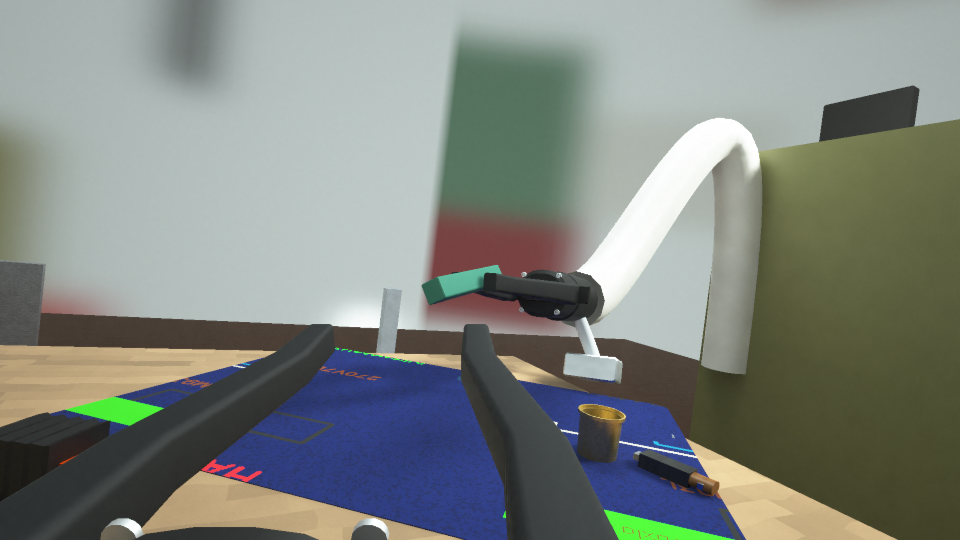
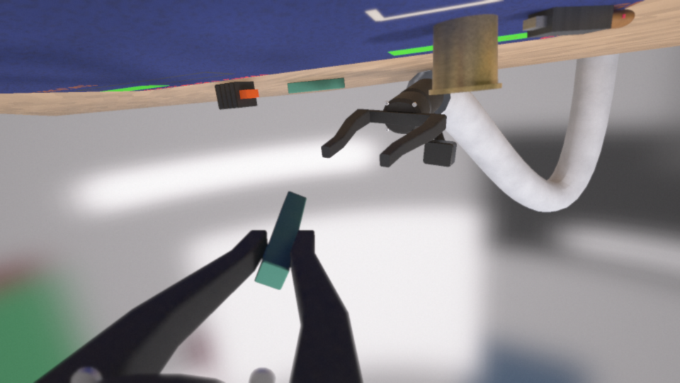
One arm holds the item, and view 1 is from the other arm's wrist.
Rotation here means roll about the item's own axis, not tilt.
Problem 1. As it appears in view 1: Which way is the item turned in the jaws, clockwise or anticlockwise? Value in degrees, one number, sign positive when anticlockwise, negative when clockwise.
24
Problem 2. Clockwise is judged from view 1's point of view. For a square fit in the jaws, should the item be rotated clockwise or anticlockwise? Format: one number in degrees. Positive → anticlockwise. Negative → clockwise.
-24
